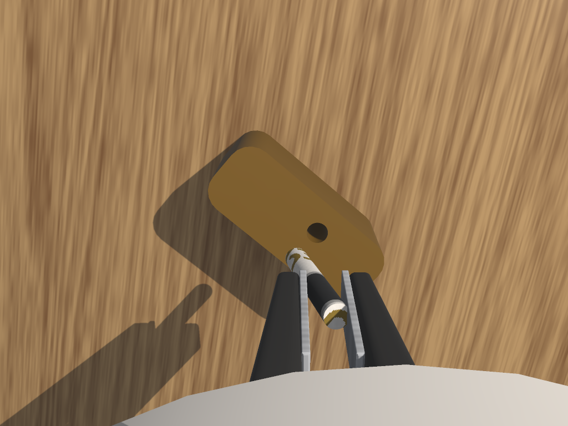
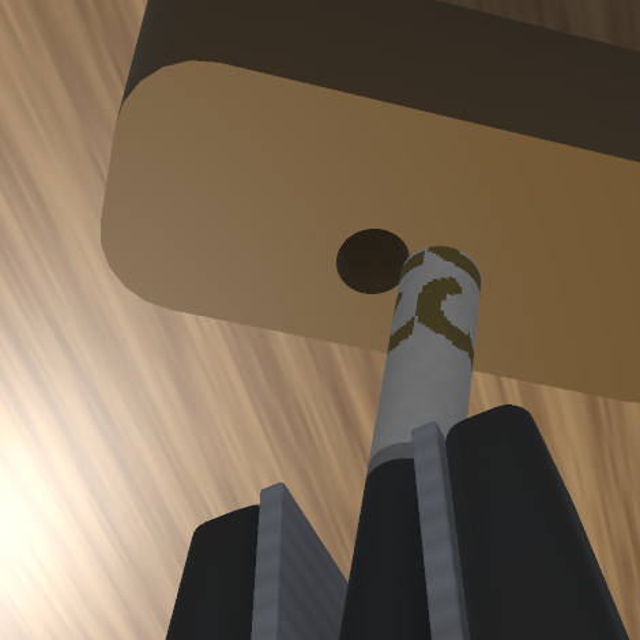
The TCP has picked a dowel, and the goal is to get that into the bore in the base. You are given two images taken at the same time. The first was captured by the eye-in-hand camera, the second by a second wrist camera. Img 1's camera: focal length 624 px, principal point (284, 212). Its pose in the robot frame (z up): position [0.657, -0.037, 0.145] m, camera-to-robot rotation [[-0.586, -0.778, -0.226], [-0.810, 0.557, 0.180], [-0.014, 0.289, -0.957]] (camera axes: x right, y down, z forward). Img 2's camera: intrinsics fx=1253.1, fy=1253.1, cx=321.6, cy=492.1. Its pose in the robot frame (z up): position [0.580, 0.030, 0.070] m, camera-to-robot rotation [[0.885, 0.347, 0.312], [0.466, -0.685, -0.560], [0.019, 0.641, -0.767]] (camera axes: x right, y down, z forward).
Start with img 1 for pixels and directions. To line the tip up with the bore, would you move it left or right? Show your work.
Tip at (296, 258), bore at (317, 232)
Gap along the axis ≈ 11.8 mm
Pushed straight in, it lands at (295, 242)
Its miss has a component of 22.0 px left
Scale that way ≈ 3.63 px/mm
Offset = 22.0 / 3.63 = 6.1 mm
Final answer: Right
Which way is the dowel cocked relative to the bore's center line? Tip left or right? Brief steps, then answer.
Tip at (296, 258)
30 mm back along its center line: (326, 301)
If it were straight, that would be at (296, 308)
The difference has a component of 30.0 px right
At about 4.72 px/mm, that's 30.0 / 4.72 = 6.4 mm
Its rear end leans asin(6.4 / 30) = 12° that way, so its tip points left
Final answer: Left
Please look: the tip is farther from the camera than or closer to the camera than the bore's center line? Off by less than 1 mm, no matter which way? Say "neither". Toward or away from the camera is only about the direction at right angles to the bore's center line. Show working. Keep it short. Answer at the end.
Img 1: tip at (296, 258), bore at (317, 232)
Img 2: tip at (440, 279), bore at (373, 262)
Let g be the gap along the axis, d the offset away from img 1's camera, and s the offset to the right in img 1
s ≈ -6.1 mm
In img 1 it looks 5.9 mm out along the axis: 0.32 g + 0.95 d + 0.05 s = 5.9
In img 2 it looks 1.7 mm out along the axis: 0.49 g - 0.8 d + 0.35 s = 1.7
Solving: g = 11.9 mm, d = 2.5 mm
Final answer: Farther
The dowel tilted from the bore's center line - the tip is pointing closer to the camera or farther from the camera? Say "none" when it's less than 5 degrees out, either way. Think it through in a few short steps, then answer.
Tip at (296, 258)
30 mm back along its center line: (326, 301)
If it were straight, that would be at (296, 308)
The difference has a component of 4.6 px closer to the camera
At about 4.31 px/mm, that's 4.6 / 4.31 = 1.1 mm
Its rear end leans asin(1.1 / 30) = 2° that way, so its tip points farther from the camera
Final answer: none
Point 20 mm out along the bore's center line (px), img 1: (320, 259)
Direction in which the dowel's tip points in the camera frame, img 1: [-0.20, -0.23, 0.95]
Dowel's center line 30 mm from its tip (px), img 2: (393, 628)
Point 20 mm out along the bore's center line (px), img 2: (388, 411)
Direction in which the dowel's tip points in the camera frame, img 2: [0.15, -0.73, 0.66]
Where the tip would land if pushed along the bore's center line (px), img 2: (426, 200)
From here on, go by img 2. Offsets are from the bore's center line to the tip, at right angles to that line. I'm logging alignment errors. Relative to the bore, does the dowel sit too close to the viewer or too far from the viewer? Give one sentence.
It sits too close to the viewer.
